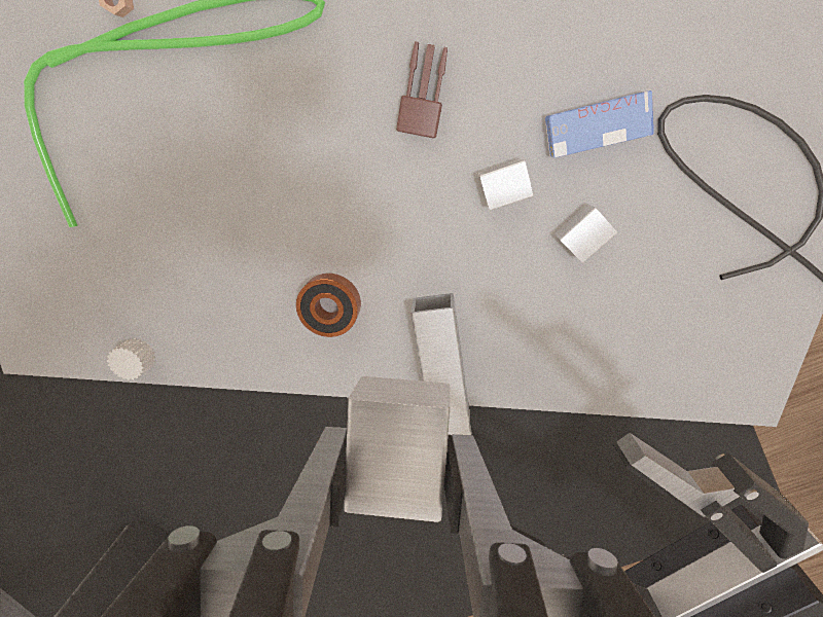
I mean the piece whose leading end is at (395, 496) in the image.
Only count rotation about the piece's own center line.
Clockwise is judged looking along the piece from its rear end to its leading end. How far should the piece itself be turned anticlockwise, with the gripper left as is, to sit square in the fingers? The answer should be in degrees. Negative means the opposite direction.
+5
